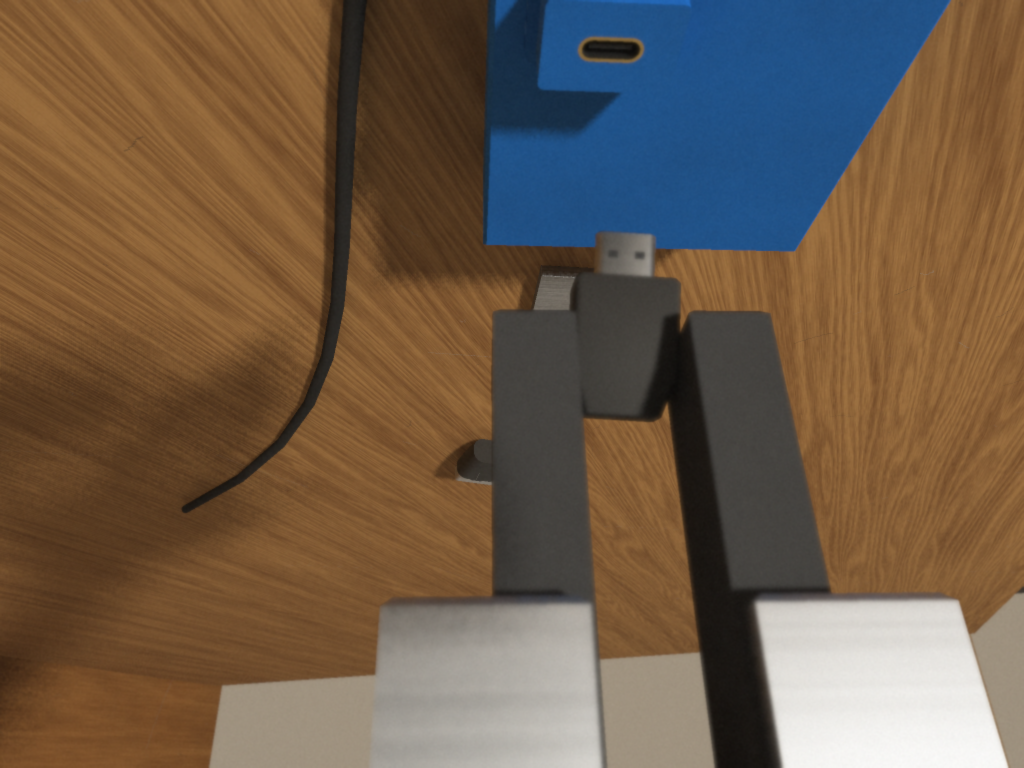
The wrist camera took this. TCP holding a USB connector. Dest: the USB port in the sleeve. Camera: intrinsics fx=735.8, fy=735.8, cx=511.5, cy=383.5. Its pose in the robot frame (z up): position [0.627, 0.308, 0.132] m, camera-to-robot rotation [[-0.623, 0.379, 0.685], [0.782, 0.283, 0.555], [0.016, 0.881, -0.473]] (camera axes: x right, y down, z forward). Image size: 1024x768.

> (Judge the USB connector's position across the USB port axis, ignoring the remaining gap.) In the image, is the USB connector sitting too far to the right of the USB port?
No
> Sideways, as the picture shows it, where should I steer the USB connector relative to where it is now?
Further right
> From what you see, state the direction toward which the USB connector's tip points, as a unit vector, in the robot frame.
[-0.30, -0.14, -0.94]
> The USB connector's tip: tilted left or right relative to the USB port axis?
Right
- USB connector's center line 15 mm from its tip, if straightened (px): (636, 326)
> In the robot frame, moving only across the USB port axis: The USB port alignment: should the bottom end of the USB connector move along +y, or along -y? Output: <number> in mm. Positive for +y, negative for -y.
-2.9
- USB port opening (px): (611, 49)
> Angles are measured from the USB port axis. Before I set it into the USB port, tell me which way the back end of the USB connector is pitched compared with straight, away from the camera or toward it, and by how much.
Away from the camera by 17.5°
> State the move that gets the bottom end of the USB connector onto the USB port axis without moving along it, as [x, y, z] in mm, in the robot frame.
[-3.7, -2.9, 0.0]
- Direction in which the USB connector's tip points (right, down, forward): [0.06, -0.98, 0.17]
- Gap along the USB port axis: 32.2 mm
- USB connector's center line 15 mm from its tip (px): (622, 340)
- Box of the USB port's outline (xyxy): [581, 40, 640, 59]
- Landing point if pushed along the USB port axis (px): (607, 75)
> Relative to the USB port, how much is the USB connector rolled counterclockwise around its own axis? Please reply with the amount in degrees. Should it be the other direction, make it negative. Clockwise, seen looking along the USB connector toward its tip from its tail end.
1.2
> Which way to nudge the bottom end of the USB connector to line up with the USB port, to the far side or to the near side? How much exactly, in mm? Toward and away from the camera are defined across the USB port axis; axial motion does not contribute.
4.6 mm to the near side
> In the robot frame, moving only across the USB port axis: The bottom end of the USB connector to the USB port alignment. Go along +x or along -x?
-x
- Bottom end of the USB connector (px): (625, 234)
